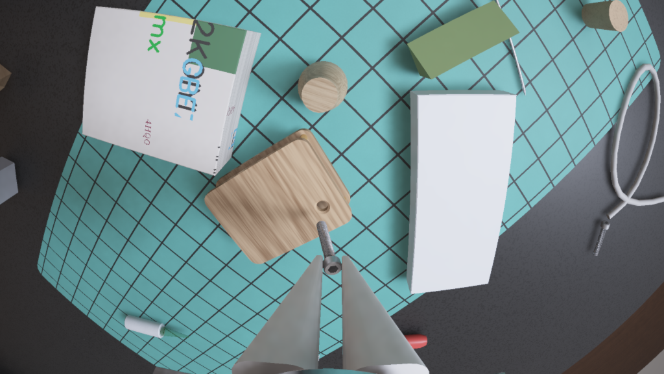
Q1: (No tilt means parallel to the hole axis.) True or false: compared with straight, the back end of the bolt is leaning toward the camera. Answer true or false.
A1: false
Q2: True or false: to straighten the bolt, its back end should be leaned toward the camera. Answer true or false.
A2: true
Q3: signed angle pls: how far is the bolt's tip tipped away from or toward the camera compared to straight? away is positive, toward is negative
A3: -5.6°
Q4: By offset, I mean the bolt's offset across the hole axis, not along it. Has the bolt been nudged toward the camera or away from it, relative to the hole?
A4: Away from it
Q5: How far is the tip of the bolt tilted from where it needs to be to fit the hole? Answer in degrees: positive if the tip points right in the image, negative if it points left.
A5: -11.7°
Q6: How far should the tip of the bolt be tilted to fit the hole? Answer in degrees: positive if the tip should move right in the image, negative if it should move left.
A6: +11.7°
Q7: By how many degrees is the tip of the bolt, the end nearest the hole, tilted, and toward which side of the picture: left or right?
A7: 11.7° to the left
